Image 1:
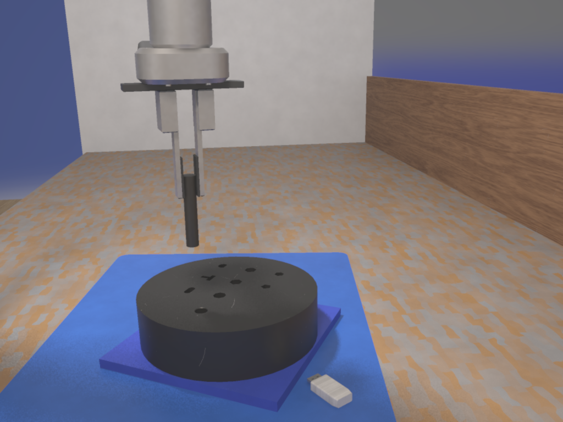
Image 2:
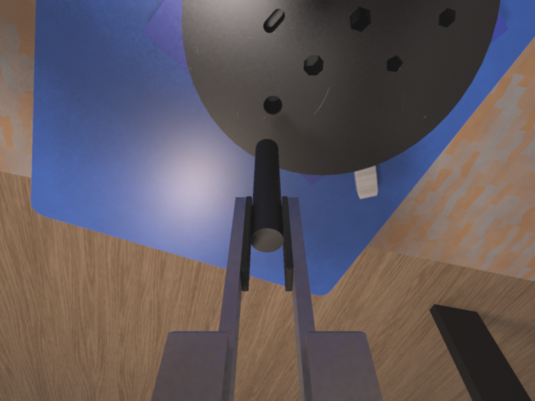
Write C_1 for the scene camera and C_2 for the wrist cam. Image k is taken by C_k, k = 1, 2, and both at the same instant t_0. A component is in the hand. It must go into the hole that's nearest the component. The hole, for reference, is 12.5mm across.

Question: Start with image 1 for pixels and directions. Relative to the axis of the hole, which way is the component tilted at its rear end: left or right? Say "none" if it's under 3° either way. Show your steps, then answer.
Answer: Tip at (192, 245)
50 mm back along its center line: (189, 195)
If it were straight, that would be at (189, 194)
The difference has a component of 0.6 px right
At about 1.09 px/mm, that's 0.6 / 1.09 = 0.6 mm
Its rear end leans asin(0.6 / 50) = 1° that way, so its tip points left
Final answer: none
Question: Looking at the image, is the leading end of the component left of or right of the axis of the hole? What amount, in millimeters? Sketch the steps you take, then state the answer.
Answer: Tip at (192, 245), hole at (201, 310)
Gap along the axis ≈ 69.5 mm
Pushed straight in, it lands at (197, 311)
Its miss has a component of 4.1 px left
Scale that way ≈ 1.02 px/mm
Offset = 4.1 / 1.02 = 4.0 mm
Final answer: left, 4.0 mm
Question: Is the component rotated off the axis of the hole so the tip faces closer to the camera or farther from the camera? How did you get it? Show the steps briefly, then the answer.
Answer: If it were straight, the component would be seen about 71° from end-on
It's seen about 69° from end-on
Its rear end leans 71 - 69 = 2° closer to the camera, so its tip points farther from the camera
Final answer: farther
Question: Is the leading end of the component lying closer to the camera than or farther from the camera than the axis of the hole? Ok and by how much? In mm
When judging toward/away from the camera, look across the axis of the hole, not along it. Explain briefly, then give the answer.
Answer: Image 1: tip at (192, 245), hole at (201, 310)
Image 2: tip at (266, 149), hole at (272, 105)
Let g be the gap along the axis, d the offset away from image 1's camera, and s the offset to the right in image 1
s ≈ -4.0 mm
In image 1 it looks 62.2 mm out along the axis: 0.9 g + 0.44 d = 62.2
In image 2 it looks 22.2 mm out along the axis: 0.32 g - 0.92 d + 0.24 s = 22.2
Solving: g = 69.6 mm, d = -1.0 mm
Final answer: closer, 1.0 mm
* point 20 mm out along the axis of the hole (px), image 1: (199, 292)
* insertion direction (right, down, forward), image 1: [0.02, 0.96, 0.27]
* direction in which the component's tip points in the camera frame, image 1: [0.00, 0.95, 0.31]
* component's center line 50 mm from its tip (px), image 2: (266, 207)
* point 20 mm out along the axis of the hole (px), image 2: (273, 115)
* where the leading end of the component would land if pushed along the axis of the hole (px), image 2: (267, 105)
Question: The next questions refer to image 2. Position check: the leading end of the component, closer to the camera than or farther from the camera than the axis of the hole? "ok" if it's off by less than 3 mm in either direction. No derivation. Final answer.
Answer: ok
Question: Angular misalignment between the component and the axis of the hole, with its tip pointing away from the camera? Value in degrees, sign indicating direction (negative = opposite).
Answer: -2
